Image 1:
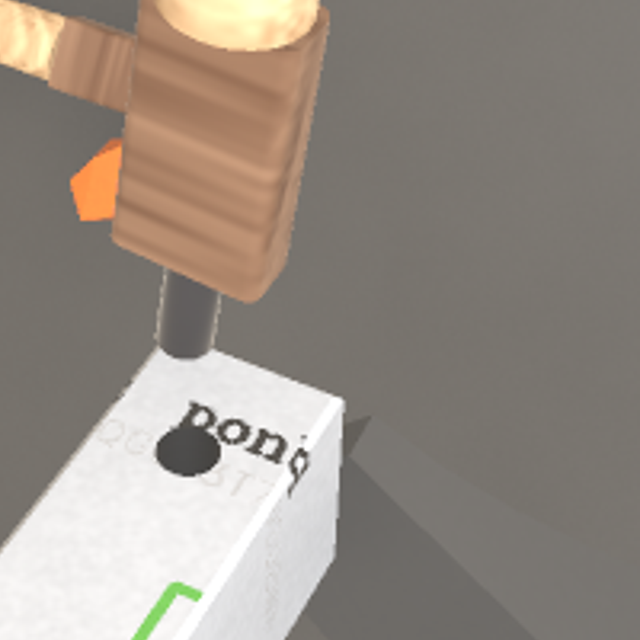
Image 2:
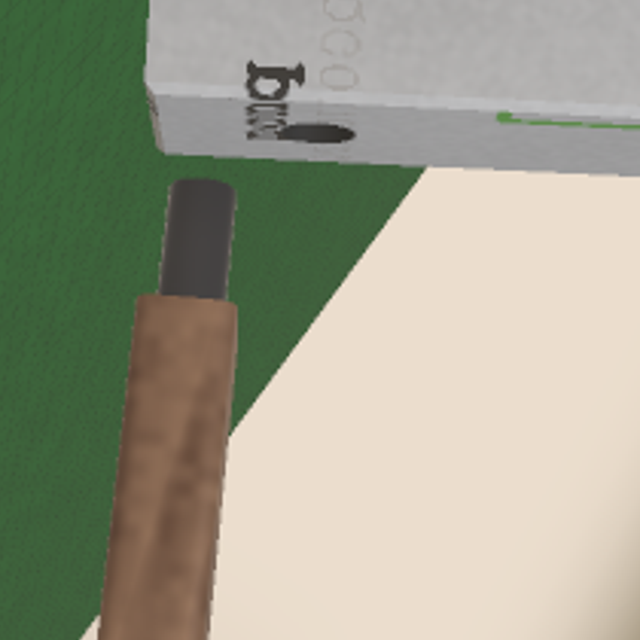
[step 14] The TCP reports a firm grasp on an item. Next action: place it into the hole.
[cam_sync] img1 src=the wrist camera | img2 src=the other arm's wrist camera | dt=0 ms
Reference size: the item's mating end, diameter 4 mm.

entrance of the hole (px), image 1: (188, 451)
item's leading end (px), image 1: (184, 340)
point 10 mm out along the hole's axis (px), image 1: (189, 337)
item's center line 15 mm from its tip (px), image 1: (210, 169)
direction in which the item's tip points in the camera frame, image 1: [-0.12, 0.84, 0.52]
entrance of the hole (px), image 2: (318, 133)
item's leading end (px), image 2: (203, 188)
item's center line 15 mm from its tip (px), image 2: (176, 440)
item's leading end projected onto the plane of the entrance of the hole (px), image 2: (205, 145)
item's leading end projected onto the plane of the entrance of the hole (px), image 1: (184, 368)
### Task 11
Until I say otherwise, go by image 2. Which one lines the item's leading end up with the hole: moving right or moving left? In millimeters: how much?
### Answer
6 mm right
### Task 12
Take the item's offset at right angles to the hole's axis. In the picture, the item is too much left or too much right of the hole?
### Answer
Too much left
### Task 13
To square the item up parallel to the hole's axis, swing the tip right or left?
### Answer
left
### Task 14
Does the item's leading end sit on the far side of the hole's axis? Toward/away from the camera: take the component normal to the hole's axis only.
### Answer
yes
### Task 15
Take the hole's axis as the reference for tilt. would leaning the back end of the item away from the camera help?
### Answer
yes
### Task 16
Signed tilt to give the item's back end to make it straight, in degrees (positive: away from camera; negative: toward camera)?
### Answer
+5.5°
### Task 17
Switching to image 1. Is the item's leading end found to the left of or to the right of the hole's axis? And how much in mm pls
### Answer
0 mm
